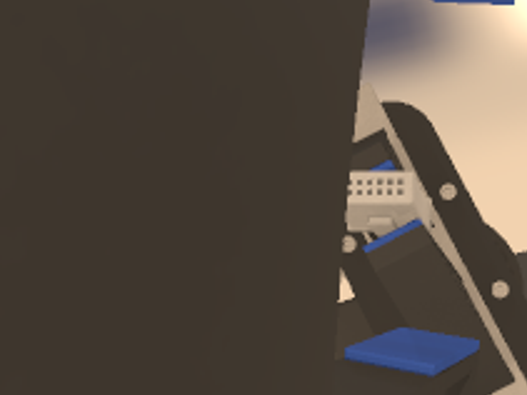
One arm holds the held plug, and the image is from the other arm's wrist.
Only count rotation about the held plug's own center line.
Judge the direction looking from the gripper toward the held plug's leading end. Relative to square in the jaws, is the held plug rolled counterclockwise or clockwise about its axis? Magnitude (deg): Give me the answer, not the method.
counterclockwise, 28°
